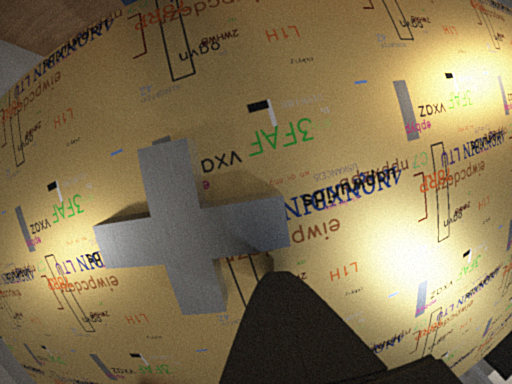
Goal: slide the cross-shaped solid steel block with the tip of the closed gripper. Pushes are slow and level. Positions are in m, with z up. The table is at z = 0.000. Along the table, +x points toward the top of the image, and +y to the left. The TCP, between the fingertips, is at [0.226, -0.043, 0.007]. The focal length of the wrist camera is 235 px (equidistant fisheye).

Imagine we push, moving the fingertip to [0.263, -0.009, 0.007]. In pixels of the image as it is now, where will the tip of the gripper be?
[220, 223]

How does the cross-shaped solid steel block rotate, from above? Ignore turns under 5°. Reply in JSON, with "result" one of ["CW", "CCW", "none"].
{"result": "CCW"}

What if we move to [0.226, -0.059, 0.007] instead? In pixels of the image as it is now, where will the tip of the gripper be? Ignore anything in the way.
[302, 277]

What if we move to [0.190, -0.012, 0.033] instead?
[229, 348]
